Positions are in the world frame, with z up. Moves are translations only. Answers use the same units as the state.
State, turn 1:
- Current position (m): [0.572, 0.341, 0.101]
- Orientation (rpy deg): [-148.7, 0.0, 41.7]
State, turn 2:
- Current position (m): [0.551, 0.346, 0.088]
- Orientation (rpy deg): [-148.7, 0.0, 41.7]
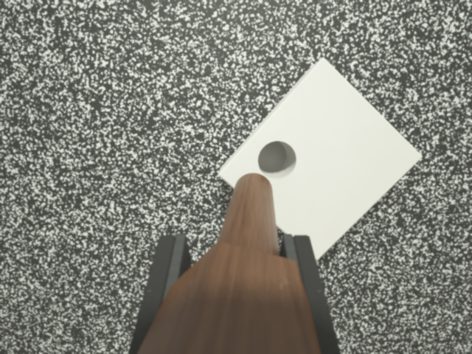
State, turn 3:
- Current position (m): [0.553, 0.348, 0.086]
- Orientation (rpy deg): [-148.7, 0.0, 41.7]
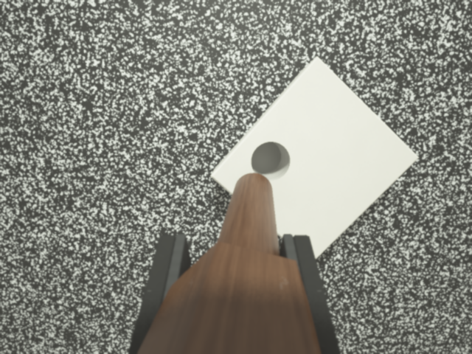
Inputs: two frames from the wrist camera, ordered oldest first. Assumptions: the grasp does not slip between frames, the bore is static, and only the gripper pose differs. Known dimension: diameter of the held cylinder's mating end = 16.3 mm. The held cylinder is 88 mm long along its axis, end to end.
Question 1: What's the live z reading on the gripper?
0.086

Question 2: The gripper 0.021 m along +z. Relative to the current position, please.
[0.000, 0.000, 0.021]

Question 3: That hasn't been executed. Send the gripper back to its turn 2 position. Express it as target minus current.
[-0.002, -0.002, 0.002]
